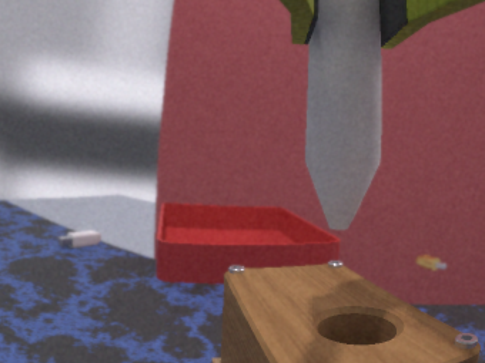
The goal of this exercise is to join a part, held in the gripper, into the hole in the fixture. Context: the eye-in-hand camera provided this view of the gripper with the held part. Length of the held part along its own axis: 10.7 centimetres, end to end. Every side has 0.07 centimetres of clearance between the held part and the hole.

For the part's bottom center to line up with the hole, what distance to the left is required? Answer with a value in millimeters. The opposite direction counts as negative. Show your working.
Bottom at x=338, y=227, hole at x=357, y=323
Gap along the axis ≈ 30.5 mm
Pushed straight in, it lands at x=330, y=315
Its miss has a component of 28.1 px to the left
Scale that way ≈ 3.18 px/mm
Offset = 28.1 / 3.18 = 8.8 mm
Final answer: -8.8
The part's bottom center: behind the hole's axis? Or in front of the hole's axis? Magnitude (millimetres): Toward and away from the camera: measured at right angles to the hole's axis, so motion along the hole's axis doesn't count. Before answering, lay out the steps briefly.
Bottom at x=338, y=227, hole at x=357, y=323
Gap along the axis ≈ 30.5 mm
Pushed straight in, it lands at x=330, y=315
Its miss has a component of 6.5 px away from the viewer
Scale that way ≈ 1.3 px/mm
Offset = 6.5 / 1.3 = 5.0 mm
Final answer: behind, 5.0 mm
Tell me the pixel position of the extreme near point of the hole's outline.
x=357, y=341
